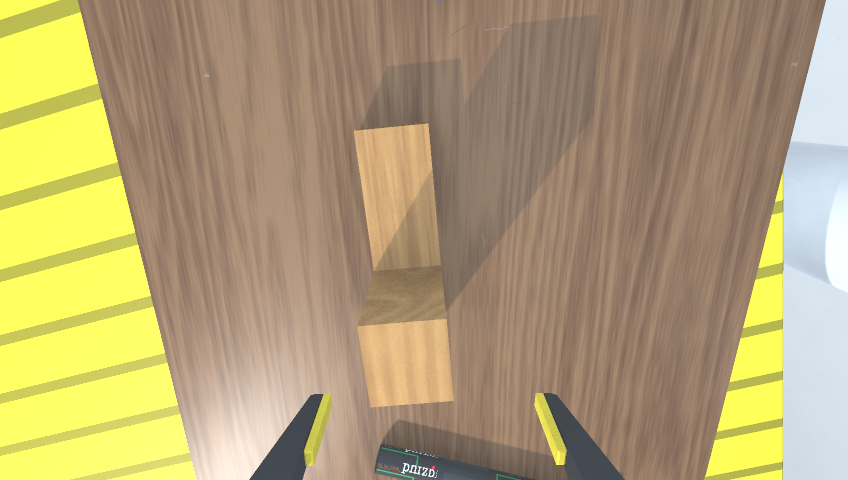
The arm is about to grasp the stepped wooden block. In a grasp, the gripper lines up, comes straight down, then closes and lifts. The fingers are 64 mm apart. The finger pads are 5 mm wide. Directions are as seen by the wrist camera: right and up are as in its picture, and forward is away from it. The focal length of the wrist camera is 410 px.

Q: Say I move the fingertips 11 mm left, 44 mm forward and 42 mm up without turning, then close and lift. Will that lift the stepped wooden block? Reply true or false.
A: false

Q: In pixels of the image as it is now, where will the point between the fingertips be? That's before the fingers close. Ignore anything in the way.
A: (405, 260)

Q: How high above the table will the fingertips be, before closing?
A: 36 mm
